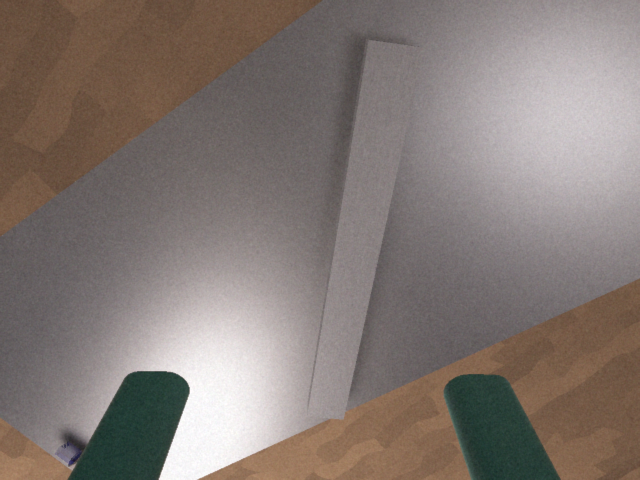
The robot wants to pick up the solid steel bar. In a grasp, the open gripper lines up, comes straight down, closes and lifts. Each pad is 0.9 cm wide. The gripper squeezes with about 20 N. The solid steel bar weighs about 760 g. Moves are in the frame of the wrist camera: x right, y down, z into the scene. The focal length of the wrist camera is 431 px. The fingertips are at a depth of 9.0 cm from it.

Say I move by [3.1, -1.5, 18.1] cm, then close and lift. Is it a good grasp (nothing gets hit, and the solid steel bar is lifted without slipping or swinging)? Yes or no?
Yes

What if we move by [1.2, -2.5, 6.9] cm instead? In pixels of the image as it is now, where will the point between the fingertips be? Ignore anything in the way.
[350, 254]

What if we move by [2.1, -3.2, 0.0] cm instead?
[415, 229]
